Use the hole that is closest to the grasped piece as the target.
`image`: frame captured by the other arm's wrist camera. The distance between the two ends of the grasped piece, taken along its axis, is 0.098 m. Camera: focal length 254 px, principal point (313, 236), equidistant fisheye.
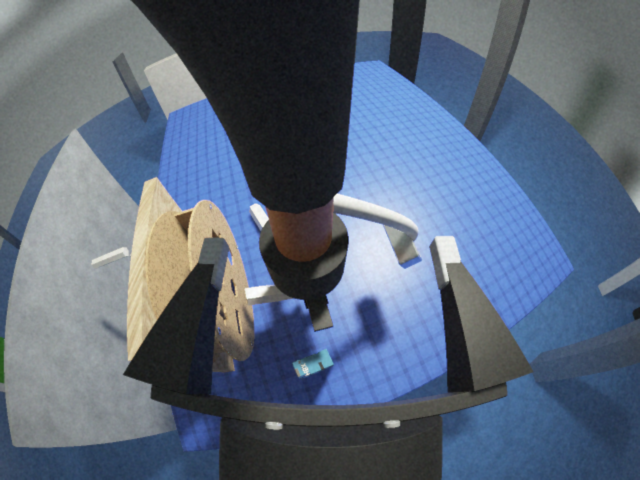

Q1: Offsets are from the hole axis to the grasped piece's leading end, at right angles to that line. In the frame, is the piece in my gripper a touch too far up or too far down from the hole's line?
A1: down
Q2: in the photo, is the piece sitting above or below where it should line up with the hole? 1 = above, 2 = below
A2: 2
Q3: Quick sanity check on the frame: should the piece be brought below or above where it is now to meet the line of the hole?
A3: Above
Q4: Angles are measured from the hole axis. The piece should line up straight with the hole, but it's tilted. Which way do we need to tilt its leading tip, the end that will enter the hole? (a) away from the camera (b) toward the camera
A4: a
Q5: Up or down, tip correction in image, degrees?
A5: Down 5.7°
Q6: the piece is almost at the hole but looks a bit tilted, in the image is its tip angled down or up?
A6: its tip is angled up.
